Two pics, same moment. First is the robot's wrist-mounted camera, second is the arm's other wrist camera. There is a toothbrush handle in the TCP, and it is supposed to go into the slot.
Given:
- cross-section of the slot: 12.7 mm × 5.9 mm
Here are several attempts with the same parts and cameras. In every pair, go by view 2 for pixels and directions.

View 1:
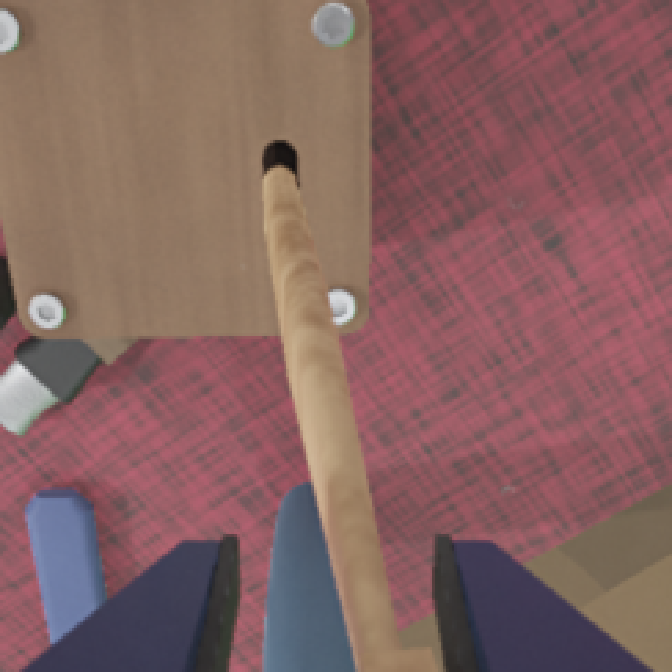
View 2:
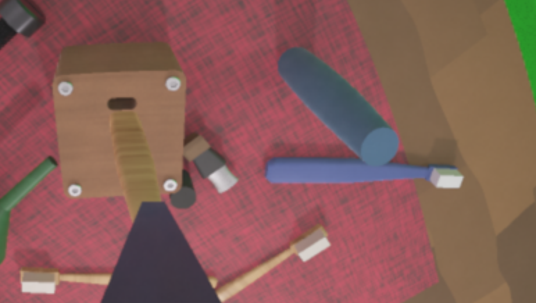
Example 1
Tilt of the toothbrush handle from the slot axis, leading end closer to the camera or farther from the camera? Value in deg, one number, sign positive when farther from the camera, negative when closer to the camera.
+6.2
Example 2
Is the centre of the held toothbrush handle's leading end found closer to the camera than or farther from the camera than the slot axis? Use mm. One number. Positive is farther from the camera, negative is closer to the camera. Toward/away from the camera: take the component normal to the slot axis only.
0
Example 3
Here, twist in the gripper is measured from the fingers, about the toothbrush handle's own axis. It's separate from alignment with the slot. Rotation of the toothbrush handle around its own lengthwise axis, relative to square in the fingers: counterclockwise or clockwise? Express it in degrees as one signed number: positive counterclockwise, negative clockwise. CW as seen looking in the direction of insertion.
-0.1
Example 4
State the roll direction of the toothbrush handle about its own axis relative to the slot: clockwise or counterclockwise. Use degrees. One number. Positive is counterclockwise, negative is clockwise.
-0.9
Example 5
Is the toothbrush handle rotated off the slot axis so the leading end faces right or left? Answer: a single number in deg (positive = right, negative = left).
-2.1
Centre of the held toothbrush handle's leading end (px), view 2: [123, 114]
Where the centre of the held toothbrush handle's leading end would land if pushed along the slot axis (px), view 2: [121, 103]

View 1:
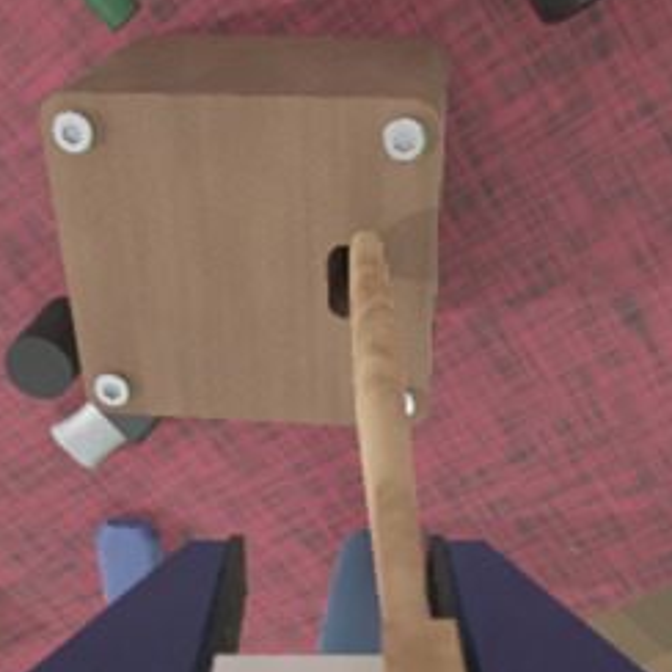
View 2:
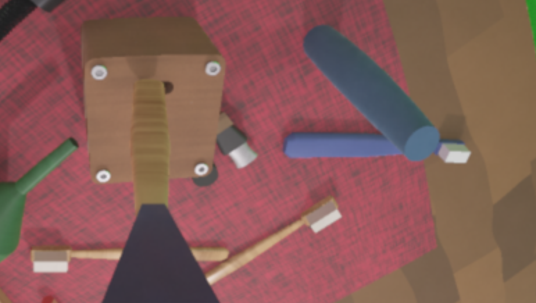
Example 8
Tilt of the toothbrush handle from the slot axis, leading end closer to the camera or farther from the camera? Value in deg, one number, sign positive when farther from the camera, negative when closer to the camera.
+9.1
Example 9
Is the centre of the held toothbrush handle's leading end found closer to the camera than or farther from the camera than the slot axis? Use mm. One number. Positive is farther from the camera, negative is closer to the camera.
-5
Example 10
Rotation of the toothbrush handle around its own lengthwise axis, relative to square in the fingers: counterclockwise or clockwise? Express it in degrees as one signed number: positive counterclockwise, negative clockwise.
0.0
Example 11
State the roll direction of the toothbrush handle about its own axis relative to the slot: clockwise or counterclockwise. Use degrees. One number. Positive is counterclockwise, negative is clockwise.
0.0
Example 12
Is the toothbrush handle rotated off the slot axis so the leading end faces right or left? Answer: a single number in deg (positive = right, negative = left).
+5.8
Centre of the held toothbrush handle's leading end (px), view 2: [148, 82]
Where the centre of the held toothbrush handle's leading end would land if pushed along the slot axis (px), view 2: [147, 80]

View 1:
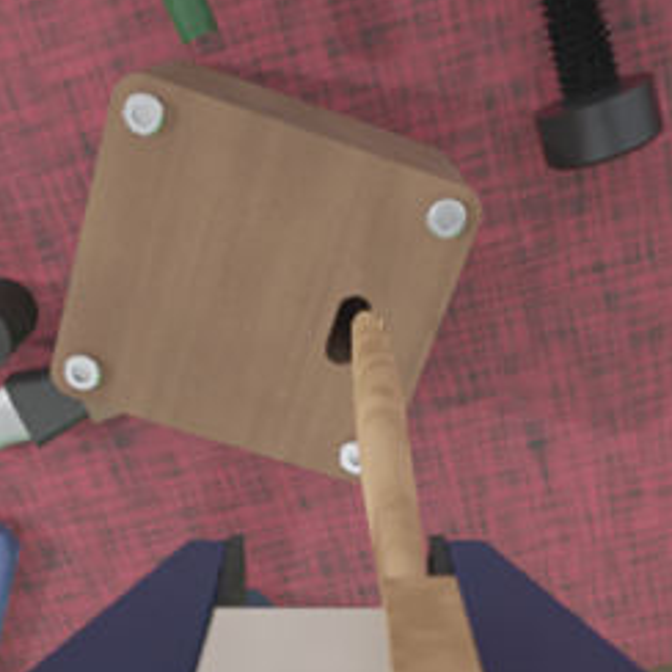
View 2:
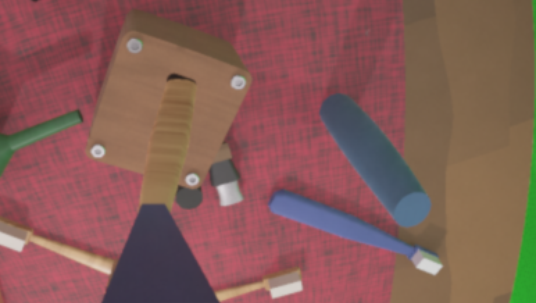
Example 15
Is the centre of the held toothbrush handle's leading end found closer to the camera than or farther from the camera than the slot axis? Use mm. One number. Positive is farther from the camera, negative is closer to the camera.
-3
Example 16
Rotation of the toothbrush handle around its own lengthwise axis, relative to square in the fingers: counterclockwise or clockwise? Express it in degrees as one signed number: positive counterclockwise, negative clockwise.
0.0
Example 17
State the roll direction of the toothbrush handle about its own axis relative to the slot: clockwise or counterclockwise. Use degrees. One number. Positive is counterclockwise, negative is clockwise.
+18.5
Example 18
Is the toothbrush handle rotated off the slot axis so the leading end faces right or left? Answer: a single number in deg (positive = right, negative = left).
+7.9
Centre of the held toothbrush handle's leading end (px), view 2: [182, 83]
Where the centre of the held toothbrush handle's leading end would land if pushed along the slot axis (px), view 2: [180, 75]
